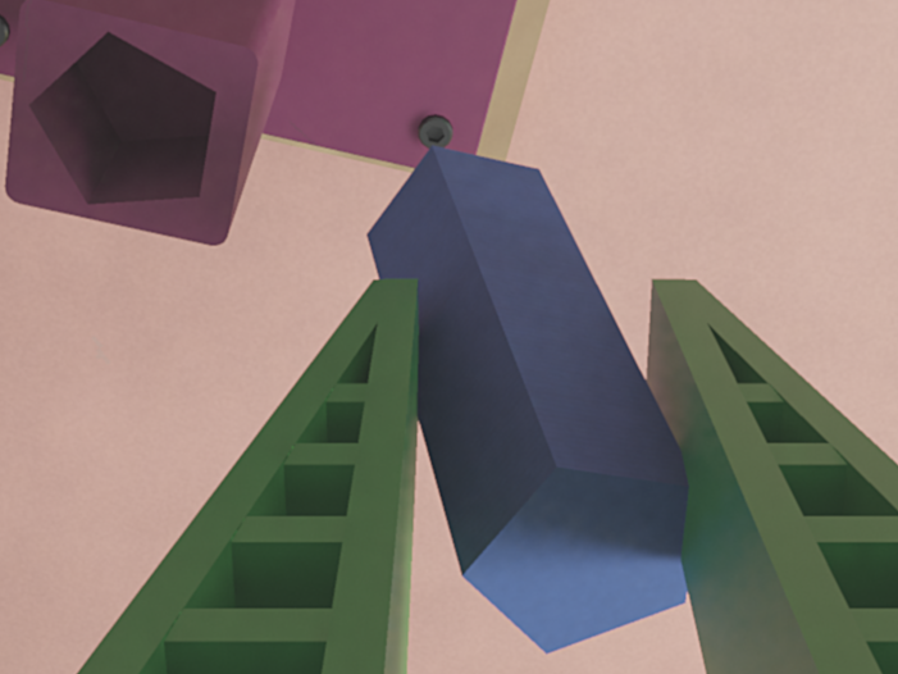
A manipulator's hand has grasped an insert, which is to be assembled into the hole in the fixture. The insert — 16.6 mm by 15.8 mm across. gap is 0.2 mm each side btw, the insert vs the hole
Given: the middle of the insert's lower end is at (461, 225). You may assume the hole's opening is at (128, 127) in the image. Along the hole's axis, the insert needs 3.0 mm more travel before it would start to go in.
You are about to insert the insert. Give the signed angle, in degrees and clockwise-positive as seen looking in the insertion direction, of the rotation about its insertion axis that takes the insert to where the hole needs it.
+13°
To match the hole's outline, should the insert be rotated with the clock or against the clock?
with
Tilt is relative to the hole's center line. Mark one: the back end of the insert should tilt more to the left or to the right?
left
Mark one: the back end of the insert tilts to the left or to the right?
right
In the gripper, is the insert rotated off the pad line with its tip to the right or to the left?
left
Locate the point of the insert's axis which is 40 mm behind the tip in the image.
(570, 506)
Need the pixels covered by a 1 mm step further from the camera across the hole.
10.2
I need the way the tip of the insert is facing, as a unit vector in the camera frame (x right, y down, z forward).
[-0.19, -0.57, 0.80]
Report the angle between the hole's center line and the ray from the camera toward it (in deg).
26°
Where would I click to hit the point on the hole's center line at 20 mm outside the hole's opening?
(75, 225)
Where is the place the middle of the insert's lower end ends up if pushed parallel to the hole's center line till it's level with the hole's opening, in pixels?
(462, 211)
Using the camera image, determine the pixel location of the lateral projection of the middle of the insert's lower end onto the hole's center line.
(121, 140)
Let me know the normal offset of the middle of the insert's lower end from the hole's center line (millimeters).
31.1 mm
